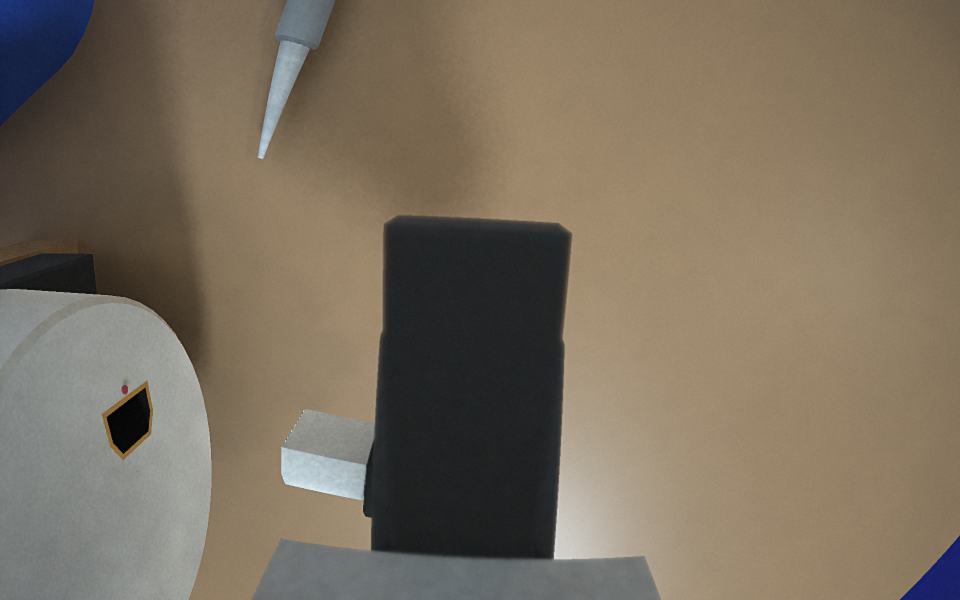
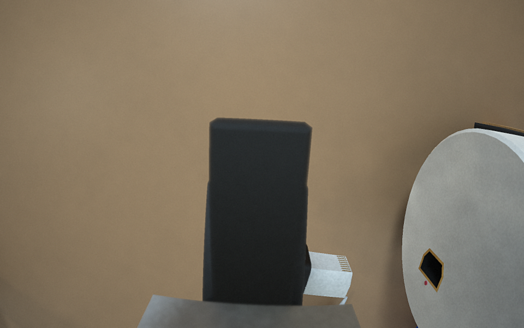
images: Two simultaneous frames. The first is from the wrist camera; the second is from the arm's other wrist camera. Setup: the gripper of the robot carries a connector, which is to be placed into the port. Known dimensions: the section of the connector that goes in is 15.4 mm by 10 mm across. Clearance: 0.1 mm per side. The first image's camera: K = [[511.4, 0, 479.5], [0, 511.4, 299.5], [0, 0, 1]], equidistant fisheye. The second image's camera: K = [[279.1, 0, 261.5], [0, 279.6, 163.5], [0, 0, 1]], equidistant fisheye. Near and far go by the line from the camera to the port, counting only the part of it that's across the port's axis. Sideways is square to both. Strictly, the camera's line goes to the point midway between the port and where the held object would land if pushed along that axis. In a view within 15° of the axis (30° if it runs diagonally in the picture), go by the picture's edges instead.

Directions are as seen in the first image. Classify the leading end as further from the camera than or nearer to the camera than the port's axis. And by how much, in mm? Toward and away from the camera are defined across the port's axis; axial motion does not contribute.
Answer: 0.0 mm

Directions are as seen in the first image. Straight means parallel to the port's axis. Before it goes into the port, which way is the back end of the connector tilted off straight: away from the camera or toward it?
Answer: The back end is tilted 6° away from the camera.

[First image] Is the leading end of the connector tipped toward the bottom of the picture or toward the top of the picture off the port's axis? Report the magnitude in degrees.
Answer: 6 deg up

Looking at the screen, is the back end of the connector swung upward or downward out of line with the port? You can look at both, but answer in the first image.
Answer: downward

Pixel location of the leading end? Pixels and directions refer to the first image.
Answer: (292, 448)

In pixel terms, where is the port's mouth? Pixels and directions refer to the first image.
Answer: (131, 422)

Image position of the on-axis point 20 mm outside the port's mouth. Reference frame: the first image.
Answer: (204, 435)

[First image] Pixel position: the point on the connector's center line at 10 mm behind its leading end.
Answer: (341, 458)

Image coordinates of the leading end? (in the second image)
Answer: (345, 274)

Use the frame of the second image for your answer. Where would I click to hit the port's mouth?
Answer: (431, 268)

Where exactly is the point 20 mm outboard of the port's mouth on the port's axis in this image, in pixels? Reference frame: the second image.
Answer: (391, 272)

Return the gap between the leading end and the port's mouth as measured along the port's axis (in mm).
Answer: 40.0

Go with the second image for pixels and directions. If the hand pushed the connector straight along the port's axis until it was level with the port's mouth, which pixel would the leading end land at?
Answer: (432, 267)

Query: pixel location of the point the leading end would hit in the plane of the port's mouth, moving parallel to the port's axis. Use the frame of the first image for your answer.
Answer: (131, 422)

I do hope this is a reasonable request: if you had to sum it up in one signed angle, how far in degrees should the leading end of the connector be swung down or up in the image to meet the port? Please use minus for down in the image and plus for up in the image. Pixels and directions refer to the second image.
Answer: +7°

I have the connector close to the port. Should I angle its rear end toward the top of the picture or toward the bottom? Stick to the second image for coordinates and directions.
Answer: Bottom
